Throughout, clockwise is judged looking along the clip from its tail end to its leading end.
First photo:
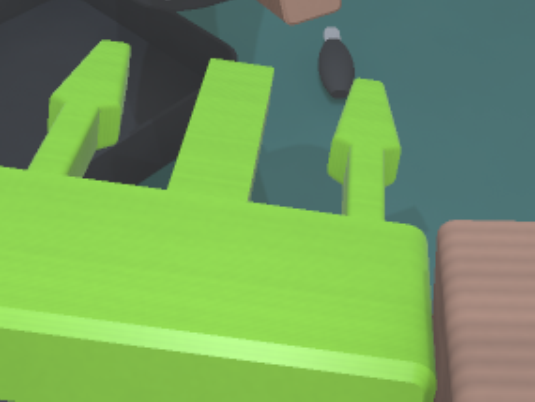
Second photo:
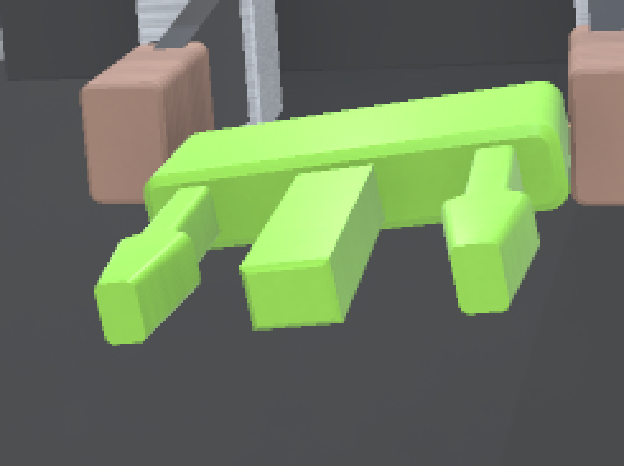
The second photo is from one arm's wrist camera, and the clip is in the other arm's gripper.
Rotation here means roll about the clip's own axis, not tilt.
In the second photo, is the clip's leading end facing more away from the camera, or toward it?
toward
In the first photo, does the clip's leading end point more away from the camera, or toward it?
away
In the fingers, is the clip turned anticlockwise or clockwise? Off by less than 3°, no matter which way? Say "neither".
clockwise
